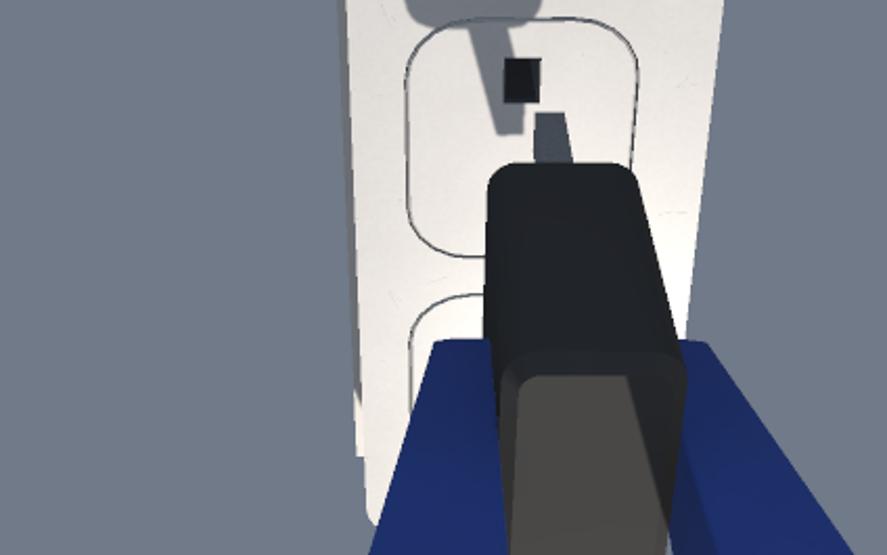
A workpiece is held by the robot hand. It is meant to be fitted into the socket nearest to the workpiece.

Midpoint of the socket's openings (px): (519, 144)
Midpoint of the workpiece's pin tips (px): (544, 196)
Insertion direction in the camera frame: [-0.02, -0.48, 0.87]
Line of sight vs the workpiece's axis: 34°
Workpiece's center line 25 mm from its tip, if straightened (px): (563, 314)
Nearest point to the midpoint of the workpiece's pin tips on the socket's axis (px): (527, 196)
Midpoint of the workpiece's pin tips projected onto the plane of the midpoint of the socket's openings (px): (535, 144)
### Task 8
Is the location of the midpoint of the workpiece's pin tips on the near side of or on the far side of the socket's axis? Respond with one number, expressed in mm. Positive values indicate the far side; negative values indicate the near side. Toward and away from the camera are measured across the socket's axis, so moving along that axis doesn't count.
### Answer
+0.4
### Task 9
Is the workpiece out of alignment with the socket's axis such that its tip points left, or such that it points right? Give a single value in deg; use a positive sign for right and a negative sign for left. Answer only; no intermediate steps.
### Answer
+1
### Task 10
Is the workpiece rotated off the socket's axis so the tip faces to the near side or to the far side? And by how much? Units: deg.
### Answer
Far side, 1°
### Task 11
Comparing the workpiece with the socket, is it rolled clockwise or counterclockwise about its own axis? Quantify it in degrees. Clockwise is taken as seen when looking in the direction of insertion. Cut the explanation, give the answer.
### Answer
Clockwise, 1°
